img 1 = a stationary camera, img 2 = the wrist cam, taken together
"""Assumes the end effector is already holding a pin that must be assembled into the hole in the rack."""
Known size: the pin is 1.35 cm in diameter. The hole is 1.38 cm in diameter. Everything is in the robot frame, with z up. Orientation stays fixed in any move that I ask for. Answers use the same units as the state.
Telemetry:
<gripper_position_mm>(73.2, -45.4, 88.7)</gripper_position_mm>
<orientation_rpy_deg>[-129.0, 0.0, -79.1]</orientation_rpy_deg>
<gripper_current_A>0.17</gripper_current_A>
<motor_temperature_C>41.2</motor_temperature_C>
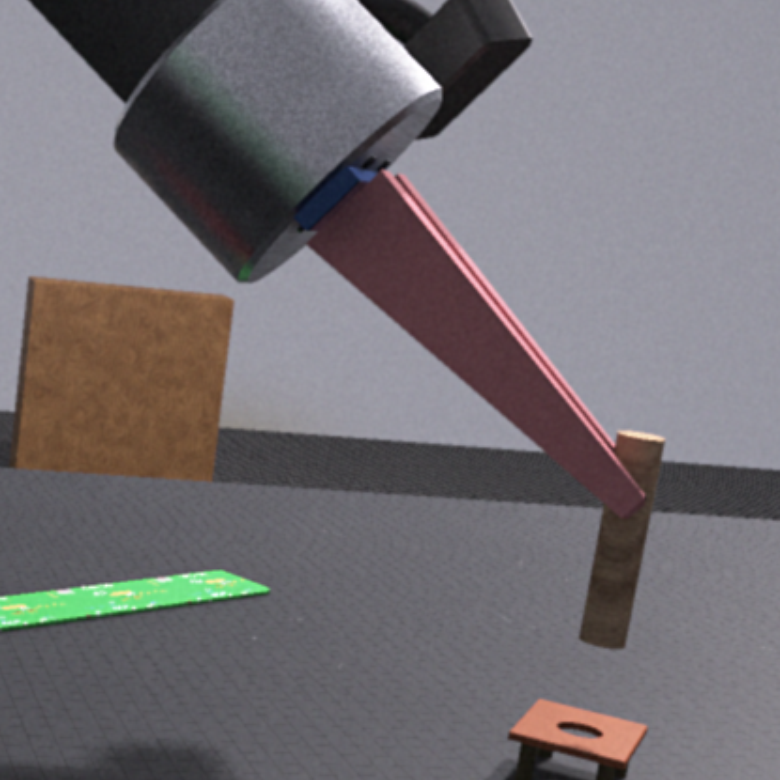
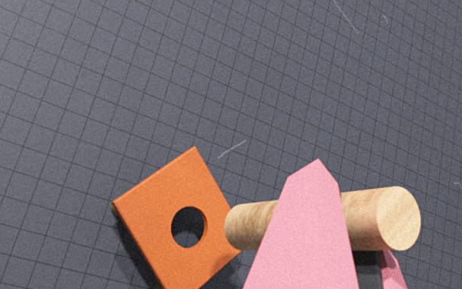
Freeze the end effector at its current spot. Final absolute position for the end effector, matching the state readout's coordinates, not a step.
(73.2, -45.4, 88.7)
